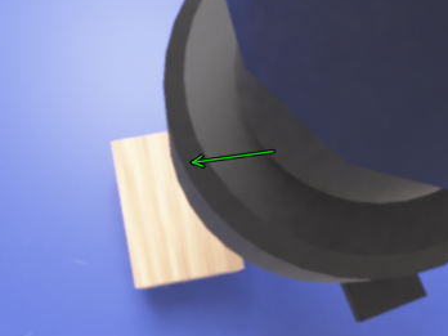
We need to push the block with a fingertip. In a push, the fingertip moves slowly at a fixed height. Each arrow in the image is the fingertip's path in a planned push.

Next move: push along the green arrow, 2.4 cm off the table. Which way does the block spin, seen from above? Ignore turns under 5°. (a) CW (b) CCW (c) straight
b
